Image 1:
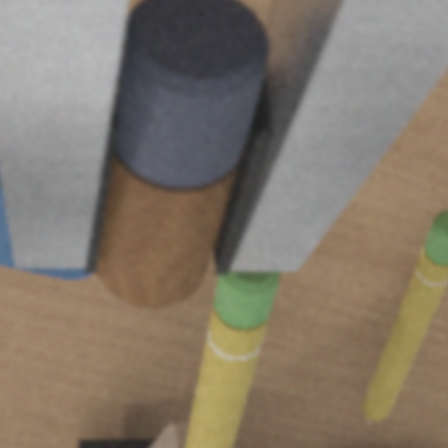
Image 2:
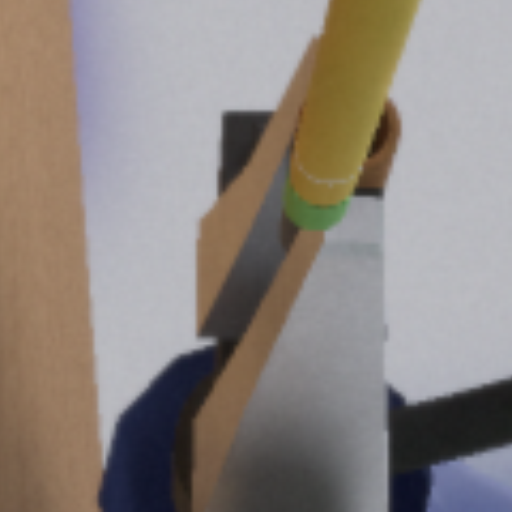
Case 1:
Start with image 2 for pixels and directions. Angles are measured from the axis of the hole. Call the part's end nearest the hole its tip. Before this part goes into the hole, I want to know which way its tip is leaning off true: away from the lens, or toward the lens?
Away from the lens
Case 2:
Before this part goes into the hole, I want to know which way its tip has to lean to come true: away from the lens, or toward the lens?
Toward the lens
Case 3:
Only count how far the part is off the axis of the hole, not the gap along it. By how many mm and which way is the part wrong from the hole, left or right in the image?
2 mm left
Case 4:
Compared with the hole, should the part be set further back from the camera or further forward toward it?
Further back
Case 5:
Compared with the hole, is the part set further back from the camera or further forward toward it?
Further forward
